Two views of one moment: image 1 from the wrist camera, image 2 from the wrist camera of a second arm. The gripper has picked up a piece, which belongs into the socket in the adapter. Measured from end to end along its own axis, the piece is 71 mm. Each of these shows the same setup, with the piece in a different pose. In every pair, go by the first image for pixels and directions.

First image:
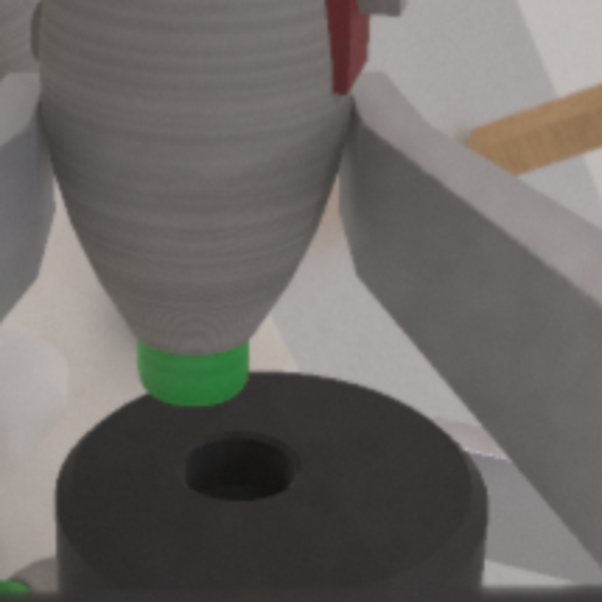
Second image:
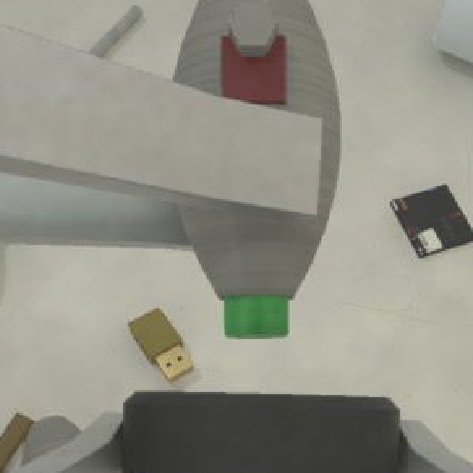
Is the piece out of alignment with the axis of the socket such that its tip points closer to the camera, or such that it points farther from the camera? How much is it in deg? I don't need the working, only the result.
farther, 2 degrees
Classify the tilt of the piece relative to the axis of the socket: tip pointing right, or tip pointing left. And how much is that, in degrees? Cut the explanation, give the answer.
left, 1 degree
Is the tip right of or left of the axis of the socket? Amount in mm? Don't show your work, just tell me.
left, 5.7 mm
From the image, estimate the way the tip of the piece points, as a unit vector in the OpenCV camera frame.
[-0.02, 0.92, 0.38]

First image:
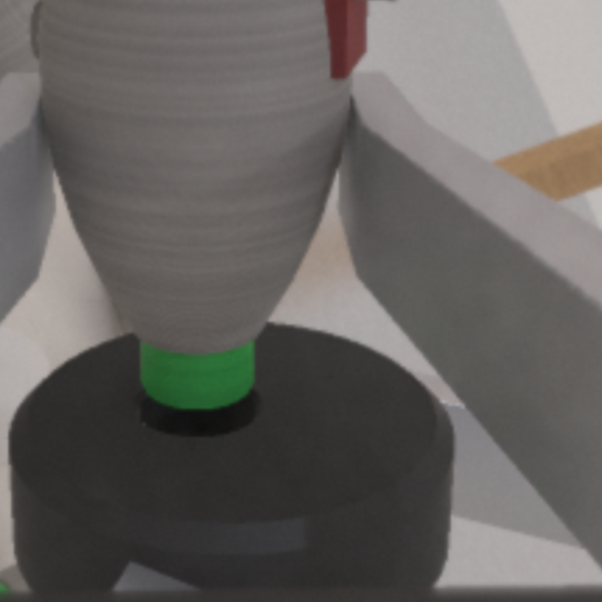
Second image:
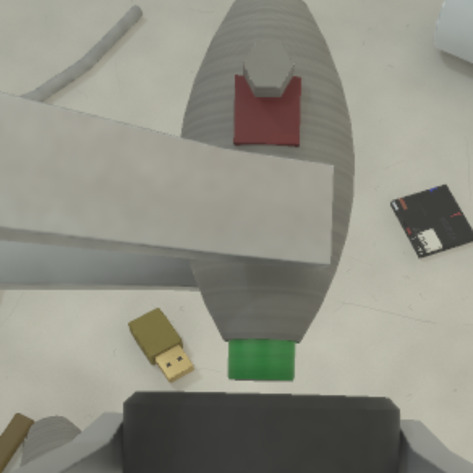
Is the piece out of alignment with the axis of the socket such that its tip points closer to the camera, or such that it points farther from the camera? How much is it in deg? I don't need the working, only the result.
0 degrees
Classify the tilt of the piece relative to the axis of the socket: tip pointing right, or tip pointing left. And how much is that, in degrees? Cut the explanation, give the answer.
0 degrees
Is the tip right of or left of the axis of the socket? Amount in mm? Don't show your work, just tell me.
0.0 mm
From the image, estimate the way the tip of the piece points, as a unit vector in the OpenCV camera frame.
[0.00, 0.95, 0.32]

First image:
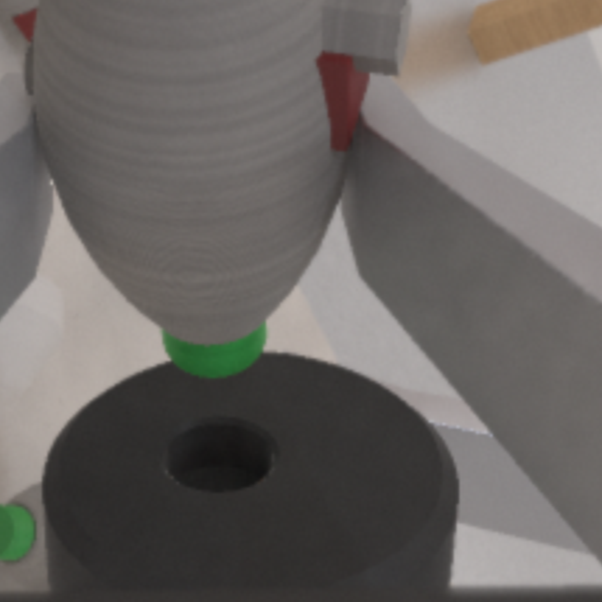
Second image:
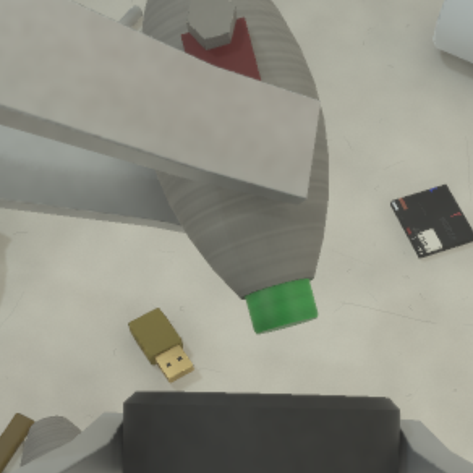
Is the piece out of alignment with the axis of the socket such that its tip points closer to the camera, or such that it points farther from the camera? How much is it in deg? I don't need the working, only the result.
farther, 16 degrees
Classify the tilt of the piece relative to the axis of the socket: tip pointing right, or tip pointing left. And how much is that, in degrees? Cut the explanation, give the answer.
right, 3 degrees
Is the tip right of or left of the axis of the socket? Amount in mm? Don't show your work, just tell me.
left, 0.5 mm
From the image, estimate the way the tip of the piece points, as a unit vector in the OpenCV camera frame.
[0.05, 0.74, 0.67]

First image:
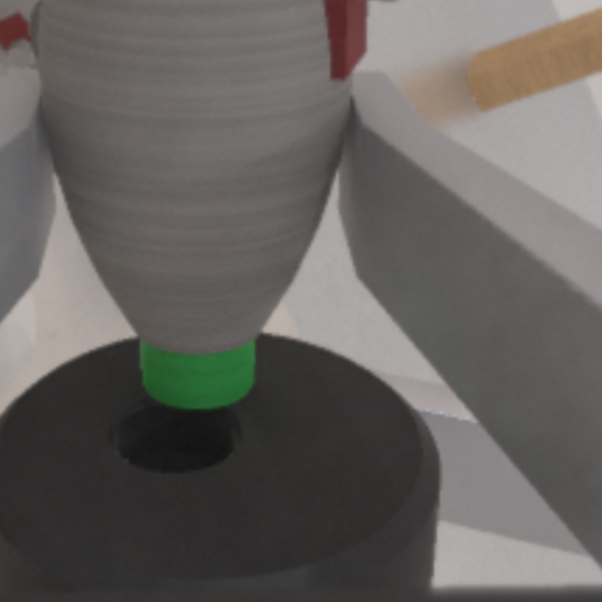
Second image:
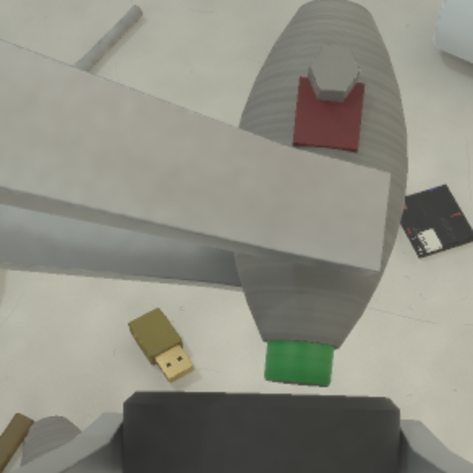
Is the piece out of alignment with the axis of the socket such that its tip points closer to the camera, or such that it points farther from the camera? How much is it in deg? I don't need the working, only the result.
closer, 5 degrees
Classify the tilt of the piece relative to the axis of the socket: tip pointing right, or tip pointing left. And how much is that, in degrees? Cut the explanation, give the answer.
0 degrees
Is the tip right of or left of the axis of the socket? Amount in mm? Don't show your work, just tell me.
right, 2.8 mm
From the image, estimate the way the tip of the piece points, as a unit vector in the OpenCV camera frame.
[0.00, 0.95, 0.32]
